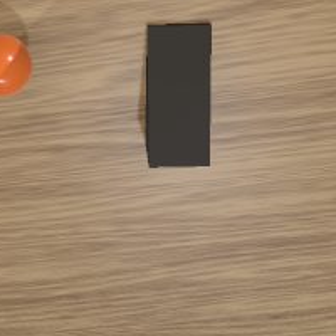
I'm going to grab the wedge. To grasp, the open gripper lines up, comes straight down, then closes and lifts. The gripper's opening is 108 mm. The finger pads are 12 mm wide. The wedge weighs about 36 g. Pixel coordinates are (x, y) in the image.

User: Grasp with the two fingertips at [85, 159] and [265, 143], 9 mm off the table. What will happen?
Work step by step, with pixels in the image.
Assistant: Way in: clear.
The fingers overlap it by 18 mm from their tips.
Width at the pads: 34 mm
Once gripped, the pads press on it head-on.
Weight: about 36 g
Center of mass: [177, 108], 27 mm horizontally from the middle of where it's gripped
The pads can hold that.
Answer: It's held firmly, and lifts cleanly.
